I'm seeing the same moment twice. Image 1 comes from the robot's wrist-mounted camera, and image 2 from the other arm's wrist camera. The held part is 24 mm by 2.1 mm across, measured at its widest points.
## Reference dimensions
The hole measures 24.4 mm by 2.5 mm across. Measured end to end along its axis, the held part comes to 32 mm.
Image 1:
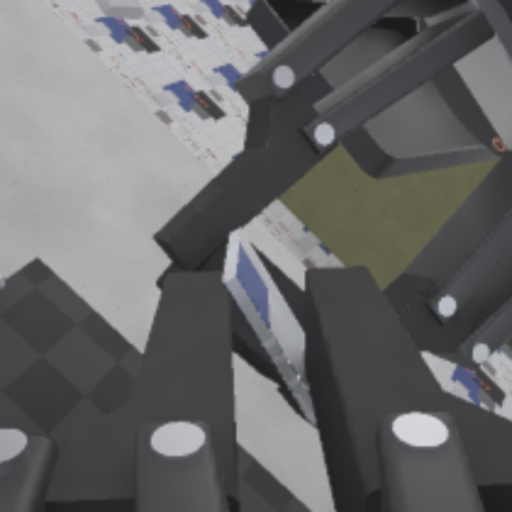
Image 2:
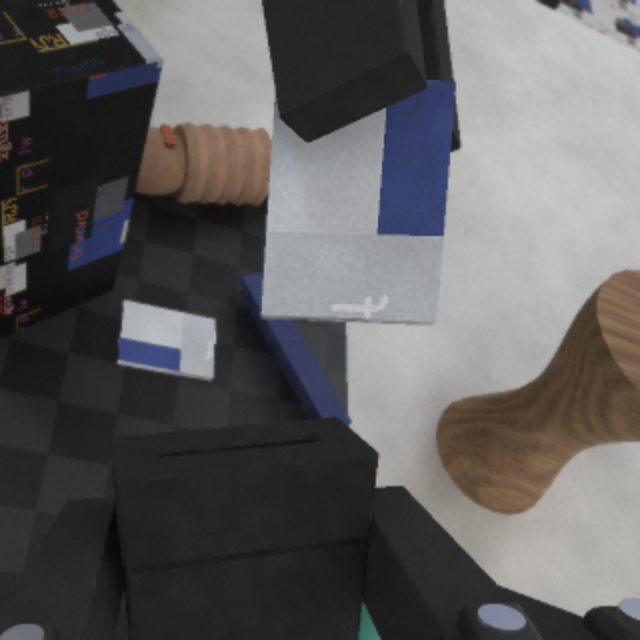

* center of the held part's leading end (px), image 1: (270, 288)
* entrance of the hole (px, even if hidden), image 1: (289, 329)
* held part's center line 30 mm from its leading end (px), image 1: (275, 347)
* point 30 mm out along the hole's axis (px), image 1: (361, 357)
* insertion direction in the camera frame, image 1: [-0.32, -0.04, 0.95]
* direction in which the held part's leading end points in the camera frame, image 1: [0.03, -0.21, 0.98]
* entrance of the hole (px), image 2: (239, 444)
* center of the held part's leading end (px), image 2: (346, 320)
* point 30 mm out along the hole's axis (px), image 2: (239, 227)
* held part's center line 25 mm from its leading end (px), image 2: (360, 136)
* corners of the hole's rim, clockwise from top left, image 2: (157, 449), (313, 434), (319, 440), (159, 456)
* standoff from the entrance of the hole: 17.5 mm
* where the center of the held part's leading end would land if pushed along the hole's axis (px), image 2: (338, 436)
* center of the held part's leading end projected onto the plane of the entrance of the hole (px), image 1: (237, 279)
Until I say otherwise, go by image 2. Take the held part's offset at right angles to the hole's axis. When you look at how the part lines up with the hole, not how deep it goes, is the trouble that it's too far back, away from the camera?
Yes
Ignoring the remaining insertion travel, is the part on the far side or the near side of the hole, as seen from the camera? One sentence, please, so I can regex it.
It is on the far side.
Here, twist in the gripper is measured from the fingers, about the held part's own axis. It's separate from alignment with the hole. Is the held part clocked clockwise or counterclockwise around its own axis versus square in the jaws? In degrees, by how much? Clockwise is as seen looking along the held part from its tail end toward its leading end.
counterclockwise, 29.1 degrees
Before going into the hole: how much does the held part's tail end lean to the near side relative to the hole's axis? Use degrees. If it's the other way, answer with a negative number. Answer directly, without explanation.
-22.4
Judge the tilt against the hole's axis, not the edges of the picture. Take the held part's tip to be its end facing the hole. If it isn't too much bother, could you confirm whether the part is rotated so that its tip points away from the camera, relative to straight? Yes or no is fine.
No
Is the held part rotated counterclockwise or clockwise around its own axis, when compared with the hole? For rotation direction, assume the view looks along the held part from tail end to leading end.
clockwise
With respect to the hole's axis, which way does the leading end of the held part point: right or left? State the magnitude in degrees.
left, 1.6 degrees
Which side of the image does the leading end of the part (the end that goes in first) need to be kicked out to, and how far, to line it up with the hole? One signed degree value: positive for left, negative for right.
-1.6°
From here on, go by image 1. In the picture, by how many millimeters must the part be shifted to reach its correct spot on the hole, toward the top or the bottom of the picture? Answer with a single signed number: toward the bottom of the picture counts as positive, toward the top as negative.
+6.3 mm
